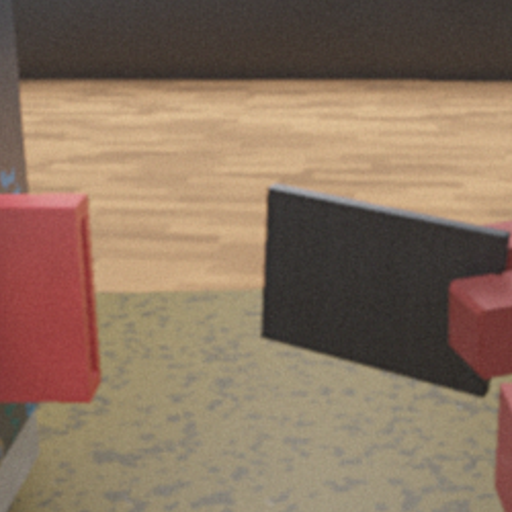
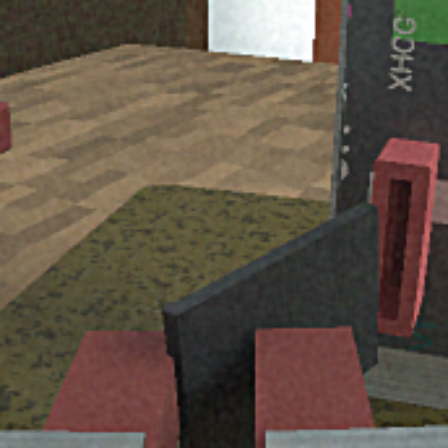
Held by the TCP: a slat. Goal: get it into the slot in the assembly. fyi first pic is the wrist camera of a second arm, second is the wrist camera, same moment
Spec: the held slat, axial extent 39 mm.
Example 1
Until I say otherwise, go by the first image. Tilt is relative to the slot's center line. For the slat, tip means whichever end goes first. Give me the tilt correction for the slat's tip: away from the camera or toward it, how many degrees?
Toward the camera, 22.6°
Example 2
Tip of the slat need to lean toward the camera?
Yes
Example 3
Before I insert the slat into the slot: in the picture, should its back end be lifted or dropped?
Lifted
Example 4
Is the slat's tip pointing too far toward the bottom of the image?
No
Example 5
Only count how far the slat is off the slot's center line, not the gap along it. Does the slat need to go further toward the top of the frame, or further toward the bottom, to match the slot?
Further toward the bottom
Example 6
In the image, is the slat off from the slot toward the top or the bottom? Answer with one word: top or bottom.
top
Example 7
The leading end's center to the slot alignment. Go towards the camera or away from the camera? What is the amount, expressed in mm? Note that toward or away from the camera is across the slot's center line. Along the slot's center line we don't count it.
1.3 mm away
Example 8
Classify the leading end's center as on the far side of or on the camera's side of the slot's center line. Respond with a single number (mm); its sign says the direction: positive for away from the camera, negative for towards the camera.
-1.3
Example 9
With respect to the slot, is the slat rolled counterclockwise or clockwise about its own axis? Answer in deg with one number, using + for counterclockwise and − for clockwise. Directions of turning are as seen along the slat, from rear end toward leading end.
3.7
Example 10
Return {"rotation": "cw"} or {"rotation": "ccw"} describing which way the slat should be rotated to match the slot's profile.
{"rotation": "cw"}
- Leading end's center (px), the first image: (266, 262)
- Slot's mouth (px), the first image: (89, 299)
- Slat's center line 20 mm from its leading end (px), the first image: (380, 289)
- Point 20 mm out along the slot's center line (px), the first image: (209, 298)
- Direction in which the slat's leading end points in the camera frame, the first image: [-0.87, -0.23, 0.43]
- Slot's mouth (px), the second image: (394, 251)
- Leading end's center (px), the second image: (372, 285)
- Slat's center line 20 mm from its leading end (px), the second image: (283, 342)
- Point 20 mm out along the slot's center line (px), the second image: (375, 296)
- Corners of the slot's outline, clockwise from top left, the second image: (390, 178), (412, 181), (397, 320), (376, 317)
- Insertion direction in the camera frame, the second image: [0.30, -0.38, 0.88]
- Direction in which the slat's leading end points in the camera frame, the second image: [0.67, -0.37, 0.64]
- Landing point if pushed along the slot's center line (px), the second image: (400, 220)
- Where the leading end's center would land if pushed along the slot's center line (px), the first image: (86, 262)
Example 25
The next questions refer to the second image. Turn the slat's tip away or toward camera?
away
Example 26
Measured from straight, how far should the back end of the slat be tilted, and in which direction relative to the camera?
13.0°, toward the camera
